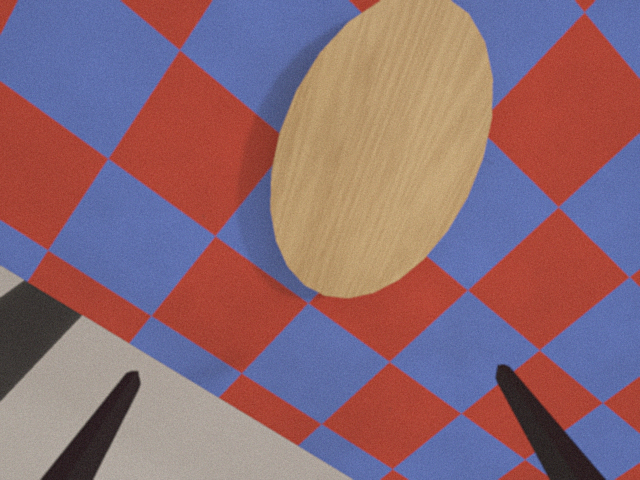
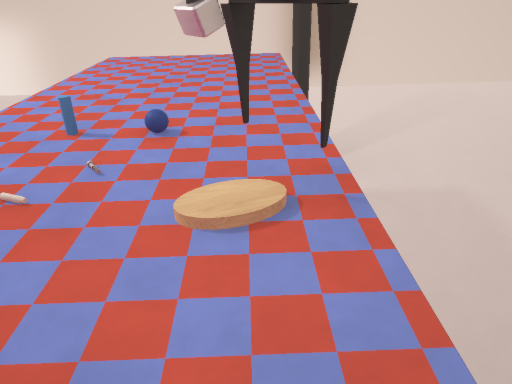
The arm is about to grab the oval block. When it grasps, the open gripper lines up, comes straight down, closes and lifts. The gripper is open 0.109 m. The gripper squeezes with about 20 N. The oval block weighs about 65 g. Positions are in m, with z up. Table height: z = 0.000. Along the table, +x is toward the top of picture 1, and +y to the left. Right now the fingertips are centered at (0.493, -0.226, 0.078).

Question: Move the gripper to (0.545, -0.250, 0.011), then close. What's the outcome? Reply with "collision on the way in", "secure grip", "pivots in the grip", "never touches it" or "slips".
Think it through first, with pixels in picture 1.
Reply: Open fingertips: (240, 163) and (507, 159)
Their height above the table: 0.011 m
Way in: clear.
The fingers overlap it by 0.003 m from their tips.
Width at the pads: 0.084 m
Once gripped, the pads press on it about 5° from head-on.
Weight: about 65 g
Center of mass: (374, 161), 0.002 m horizontally from the middle of where it's gripped
The pads can hold that.
Answer: secure grip
